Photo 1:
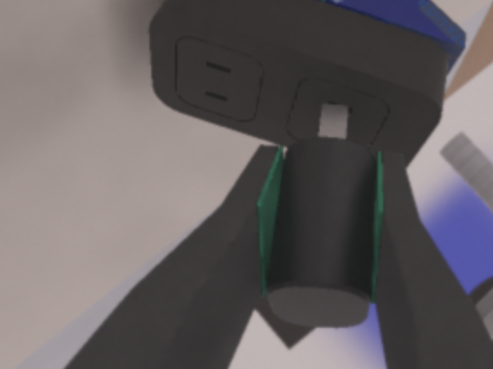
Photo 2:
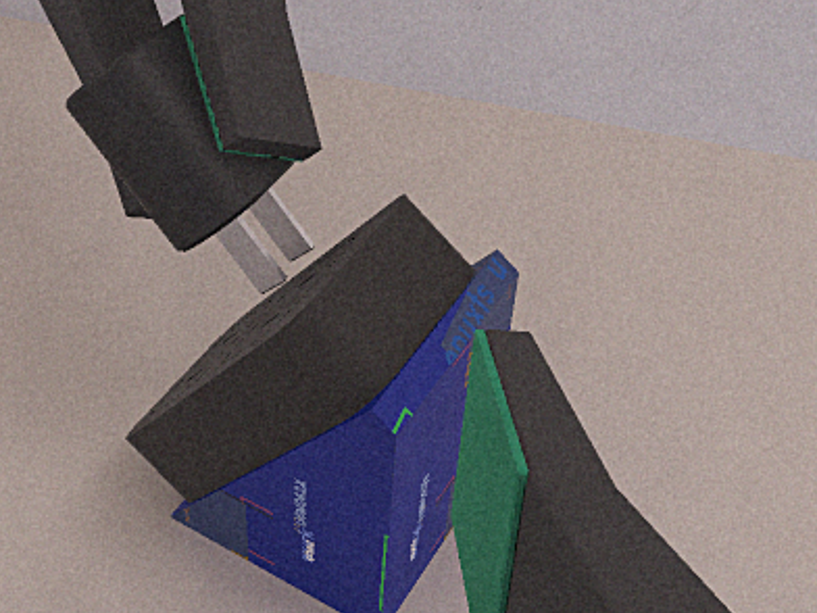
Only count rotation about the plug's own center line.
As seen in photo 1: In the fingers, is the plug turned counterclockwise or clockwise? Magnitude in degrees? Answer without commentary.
0.0 degrees
